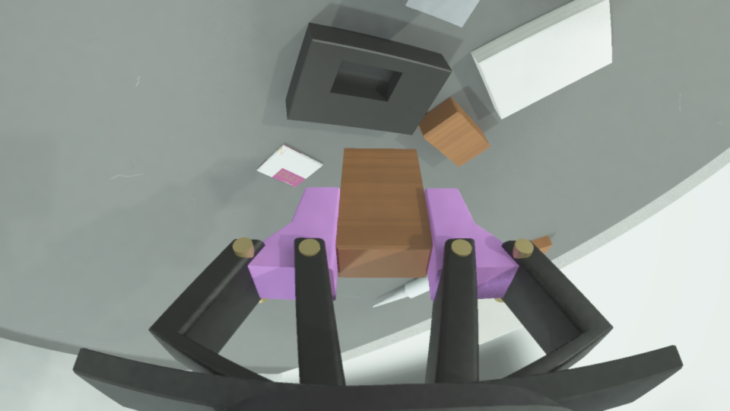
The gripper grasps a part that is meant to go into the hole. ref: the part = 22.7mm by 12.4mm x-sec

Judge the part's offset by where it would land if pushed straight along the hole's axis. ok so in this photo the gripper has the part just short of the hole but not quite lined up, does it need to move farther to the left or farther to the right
farther to the right
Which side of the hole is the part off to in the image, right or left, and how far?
Left, 4.5 mm
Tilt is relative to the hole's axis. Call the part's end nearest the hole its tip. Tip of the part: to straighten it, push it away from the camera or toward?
Toward
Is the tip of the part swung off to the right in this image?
Yes.
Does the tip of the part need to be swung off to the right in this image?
No.
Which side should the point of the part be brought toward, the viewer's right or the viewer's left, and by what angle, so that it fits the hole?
The viewer's left, 8°
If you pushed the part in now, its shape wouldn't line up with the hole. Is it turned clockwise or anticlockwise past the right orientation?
It's turned anticlockwise past it.
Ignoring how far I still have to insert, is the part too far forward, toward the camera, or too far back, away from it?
It's too far forward.
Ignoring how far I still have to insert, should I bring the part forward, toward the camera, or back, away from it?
I should bring it back.
